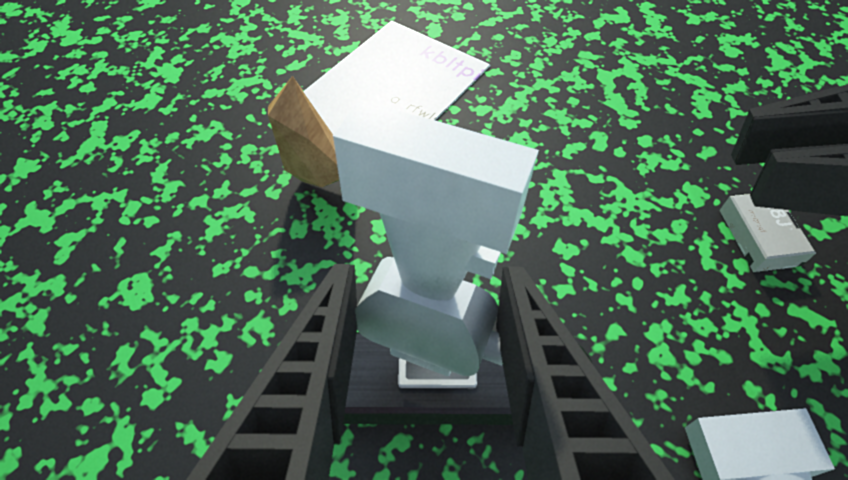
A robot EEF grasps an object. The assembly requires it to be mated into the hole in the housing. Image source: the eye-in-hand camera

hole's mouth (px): x=437, y=365
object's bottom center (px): x=423, y=354
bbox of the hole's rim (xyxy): [405, 352, 469, 379]
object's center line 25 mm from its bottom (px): x=426, y=307
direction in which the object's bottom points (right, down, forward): [-0.02, 0.59, 0.81]
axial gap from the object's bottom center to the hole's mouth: 9 mm
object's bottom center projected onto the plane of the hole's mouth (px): x=424, y=367
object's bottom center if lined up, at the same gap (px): x=438, y=352

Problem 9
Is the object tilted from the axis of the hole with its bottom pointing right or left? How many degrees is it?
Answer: 1° left

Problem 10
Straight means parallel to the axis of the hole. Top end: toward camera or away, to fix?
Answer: toward

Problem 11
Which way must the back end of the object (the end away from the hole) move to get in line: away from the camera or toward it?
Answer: Toward it

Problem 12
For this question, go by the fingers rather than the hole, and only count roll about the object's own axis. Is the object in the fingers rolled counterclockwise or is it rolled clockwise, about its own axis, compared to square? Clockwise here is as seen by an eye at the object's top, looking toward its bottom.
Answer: clockwise

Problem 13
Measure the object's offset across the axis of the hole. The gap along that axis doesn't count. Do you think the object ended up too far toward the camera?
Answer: Yes

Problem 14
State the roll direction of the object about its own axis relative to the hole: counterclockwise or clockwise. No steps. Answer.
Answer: clockwise

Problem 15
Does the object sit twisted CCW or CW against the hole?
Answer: It sits twisted 21° CW.
